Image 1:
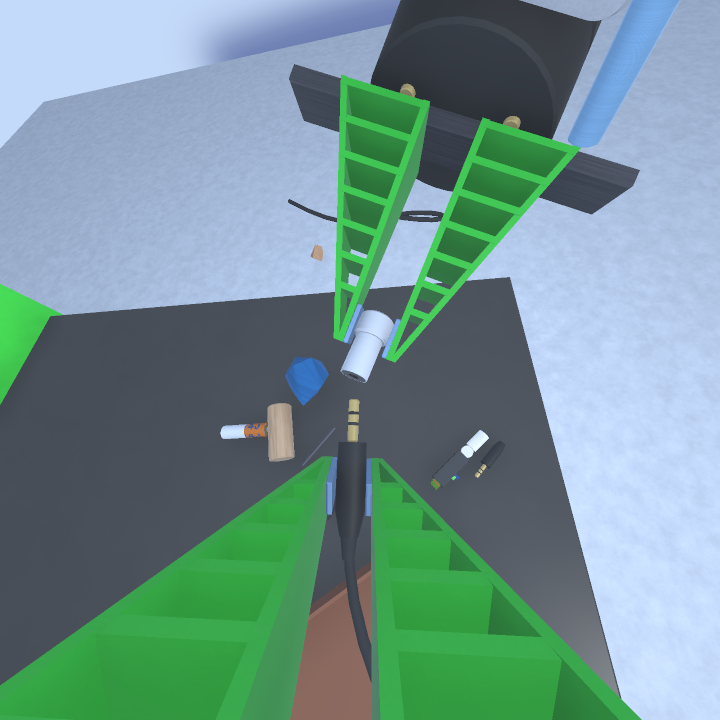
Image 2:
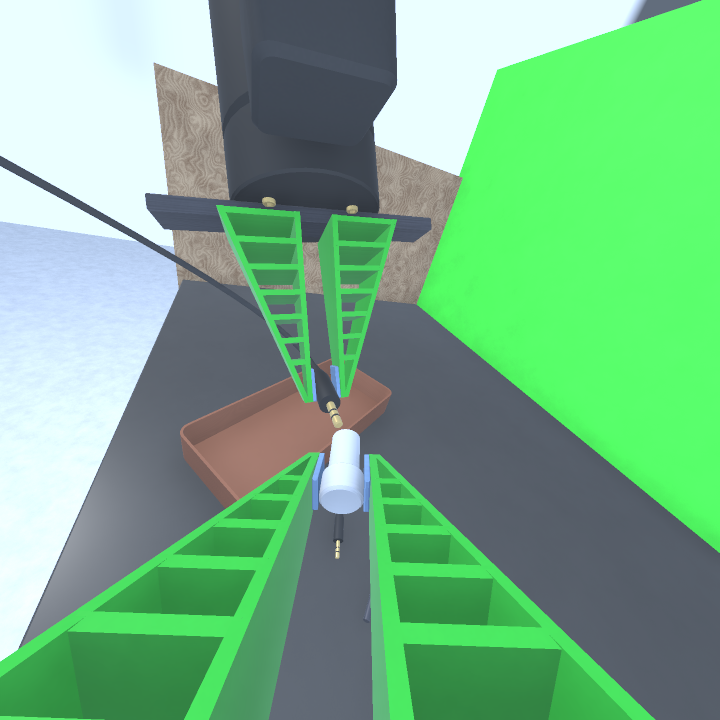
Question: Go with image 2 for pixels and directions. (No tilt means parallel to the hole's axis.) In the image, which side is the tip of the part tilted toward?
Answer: Right
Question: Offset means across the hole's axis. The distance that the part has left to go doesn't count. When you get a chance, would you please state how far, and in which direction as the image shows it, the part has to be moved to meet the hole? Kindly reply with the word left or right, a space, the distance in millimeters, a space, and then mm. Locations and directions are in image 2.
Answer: right 3.3 mm
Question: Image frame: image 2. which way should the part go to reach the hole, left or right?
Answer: right
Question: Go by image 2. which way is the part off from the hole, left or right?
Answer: left
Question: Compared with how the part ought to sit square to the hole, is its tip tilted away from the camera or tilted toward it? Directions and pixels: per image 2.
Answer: Toward it
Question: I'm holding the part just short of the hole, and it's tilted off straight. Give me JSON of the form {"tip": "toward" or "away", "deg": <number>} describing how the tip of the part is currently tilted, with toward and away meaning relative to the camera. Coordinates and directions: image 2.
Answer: {"tip": "toward", "deg": 3}
